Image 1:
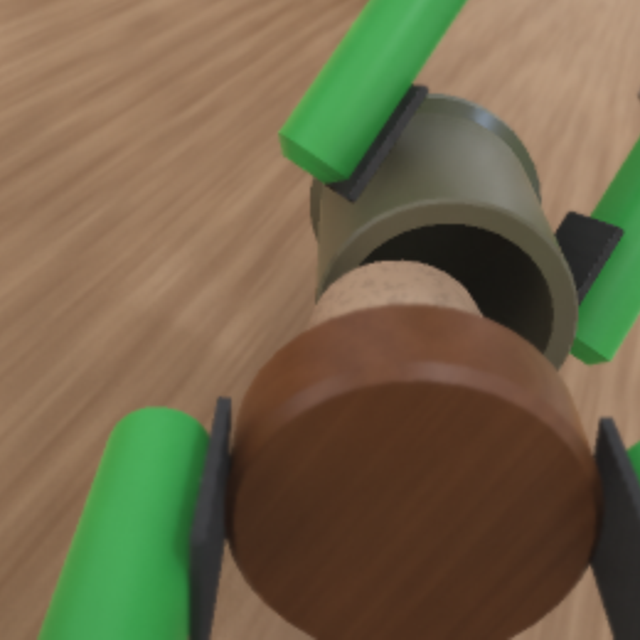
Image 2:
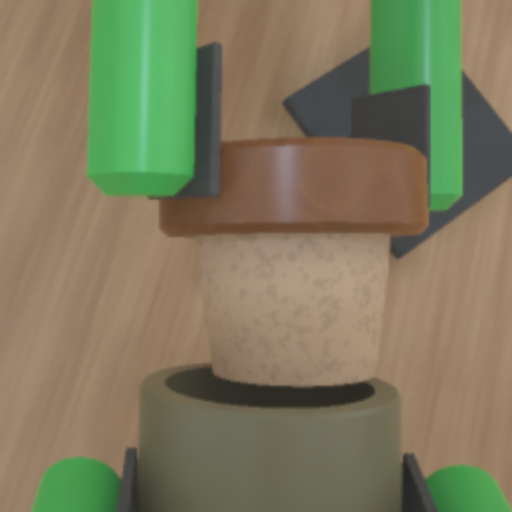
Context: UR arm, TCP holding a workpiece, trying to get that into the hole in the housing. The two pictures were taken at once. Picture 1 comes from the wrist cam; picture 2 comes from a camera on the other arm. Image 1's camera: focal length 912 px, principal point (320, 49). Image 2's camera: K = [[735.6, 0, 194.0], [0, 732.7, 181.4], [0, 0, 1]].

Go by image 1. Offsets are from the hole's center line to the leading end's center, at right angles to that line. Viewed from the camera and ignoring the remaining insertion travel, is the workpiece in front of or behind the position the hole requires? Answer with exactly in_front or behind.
behind
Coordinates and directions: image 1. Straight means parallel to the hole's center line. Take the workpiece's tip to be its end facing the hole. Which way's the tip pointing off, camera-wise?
Toward the camera.
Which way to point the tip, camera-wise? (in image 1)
Away from the camera.
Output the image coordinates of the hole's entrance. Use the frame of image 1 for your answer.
(446, 319)
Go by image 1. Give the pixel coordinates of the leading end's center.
(395, 335)
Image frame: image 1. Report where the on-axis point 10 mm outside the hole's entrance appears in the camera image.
(456, 376)
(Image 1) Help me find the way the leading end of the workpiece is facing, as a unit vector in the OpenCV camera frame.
[0.02, -0.33, 0.95]
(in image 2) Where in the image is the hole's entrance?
(268, 383)
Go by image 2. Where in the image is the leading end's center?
(293, 371)
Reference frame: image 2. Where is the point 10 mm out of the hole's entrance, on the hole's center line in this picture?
(269, 295)
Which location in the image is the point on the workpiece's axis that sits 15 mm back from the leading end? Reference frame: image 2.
(290, 246)
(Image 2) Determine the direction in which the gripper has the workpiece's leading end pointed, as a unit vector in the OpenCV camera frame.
[0.01, 1.00, -0.10]
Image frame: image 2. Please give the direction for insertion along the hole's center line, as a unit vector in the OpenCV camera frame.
[-0.02, 1.00, -0.07]
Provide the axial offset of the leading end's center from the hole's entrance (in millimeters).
0.5
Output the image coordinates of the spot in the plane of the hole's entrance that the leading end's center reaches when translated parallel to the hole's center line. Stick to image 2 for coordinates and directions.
(293, 376)
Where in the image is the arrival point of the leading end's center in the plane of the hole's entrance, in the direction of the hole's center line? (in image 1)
(395, 332)
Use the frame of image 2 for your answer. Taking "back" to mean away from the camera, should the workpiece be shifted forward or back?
forward
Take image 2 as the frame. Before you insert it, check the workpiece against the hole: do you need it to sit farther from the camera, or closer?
Closer
